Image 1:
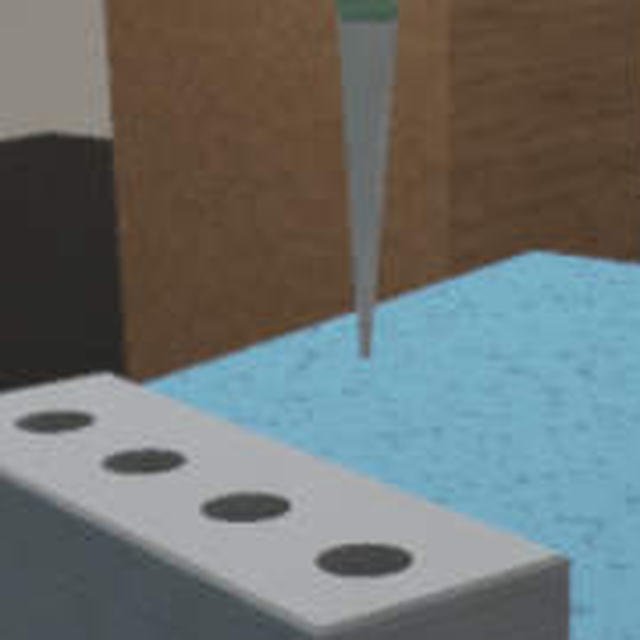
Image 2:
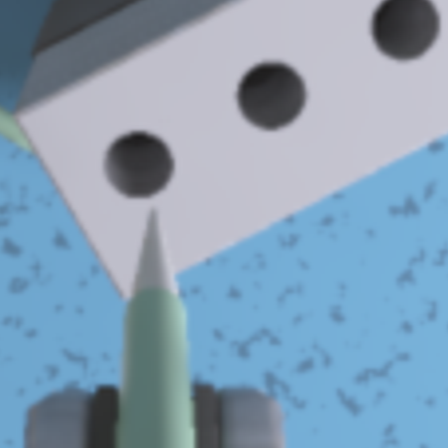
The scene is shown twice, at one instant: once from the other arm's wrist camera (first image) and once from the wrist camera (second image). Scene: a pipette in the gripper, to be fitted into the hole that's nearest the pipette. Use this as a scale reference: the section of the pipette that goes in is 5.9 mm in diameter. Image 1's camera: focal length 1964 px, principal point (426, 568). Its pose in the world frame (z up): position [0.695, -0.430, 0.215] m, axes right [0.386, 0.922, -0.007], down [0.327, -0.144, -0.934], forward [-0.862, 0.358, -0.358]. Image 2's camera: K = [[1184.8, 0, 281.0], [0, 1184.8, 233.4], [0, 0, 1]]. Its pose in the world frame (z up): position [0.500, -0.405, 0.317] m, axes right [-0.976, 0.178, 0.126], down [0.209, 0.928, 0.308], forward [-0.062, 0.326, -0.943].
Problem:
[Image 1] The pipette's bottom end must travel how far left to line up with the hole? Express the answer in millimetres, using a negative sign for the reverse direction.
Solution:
0.5

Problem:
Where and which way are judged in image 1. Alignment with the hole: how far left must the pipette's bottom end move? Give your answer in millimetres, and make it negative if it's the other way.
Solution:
0.5

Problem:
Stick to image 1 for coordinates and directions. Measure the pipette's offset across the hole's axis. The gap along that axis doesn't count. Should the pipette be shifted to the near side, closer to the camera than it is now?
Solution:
Yes

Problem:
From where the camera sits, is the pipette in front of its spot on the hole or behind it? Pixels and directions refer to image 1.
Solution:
behind
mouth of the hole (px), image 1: (364, 560)
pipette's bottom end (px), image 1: (364, 357)
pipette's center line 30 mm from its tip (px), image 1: (367, 66)
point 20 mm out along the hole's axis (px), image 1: (360, 382)
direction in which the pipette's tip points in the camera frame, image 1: [-0.02, 0.93, 0.37]
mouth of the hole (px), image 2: (138, 165)
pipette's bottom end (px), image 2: (154, 211)
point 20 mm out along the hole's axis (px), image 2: (140, 202)
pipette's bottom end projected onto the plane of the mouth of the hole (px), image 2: (150, 169)
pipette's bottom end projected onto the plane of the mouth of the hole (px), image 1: (368, 554)
